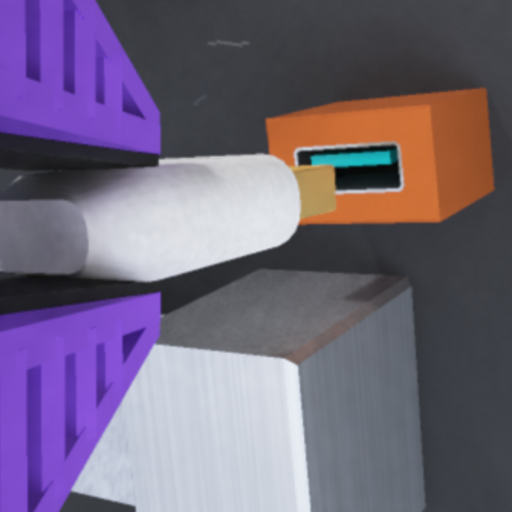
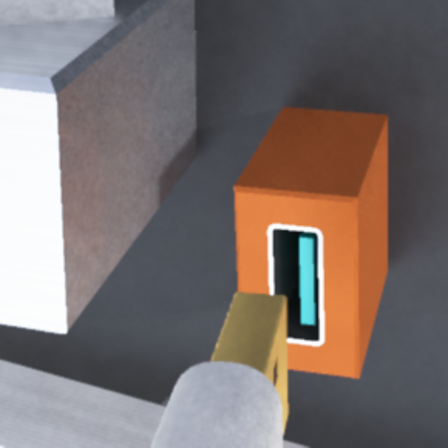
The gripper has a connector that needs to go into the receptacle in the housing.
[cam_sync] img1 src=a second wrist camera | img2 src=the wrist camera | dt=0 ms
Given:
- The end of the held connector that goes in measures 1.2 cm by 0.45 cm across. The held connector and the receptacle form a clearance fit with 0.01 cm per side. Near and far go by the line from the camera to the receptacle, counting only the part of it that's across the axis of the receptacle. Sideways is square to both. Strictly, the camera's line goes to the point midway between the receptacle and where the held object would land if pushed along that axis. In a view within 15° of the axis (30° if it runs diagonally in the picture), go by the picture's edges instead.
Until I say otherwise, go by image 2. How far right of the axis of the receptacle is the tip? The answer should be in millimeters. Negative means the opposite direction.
-0.5
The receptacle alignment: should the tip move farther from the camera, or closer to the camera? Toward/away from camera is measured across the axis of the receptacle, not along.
farther
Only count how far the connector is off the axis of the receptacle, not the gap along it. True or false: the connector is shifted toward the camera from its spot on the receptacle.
True
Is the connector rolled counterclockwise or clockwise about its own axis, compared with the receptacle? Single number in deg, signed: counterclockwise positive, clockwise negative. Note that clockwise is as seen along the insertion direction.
-1
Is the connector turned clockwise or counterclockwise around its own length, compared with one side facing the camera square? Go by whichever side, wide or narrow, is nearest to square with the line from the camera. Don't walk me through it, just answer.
counterclockwise
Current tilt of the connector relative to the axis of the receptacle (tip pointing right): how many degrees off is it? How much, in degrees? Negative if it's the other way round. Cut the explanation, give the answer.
-5
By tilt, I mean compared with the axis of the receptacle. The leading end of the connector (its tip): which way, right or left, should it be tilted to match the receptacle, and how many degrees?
Right, 5°
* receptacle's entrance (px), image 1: (347, 169)
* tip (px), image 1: (283, 188)
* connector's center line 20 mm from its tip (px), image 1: (163, 211)
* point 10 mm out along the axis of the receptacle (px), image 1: (305, 184)
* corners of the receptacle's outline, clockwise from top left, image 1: (296, 150), (397, 144), (401, 188), (301, 192)
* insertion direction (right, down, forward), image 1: [0.54, -0.22, 0.81]
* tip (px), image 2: (262, 353)
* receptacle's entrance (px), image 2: (296, 285)
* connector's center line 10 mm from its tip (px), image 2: (236, 440)
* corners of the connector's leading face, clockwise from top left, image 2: (235, 289), (286, 293), (288, 415), (238, 410)
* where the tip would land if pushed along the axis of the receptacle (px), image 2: (296, 272)
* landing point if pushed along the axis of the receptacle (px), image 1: (335, 169)
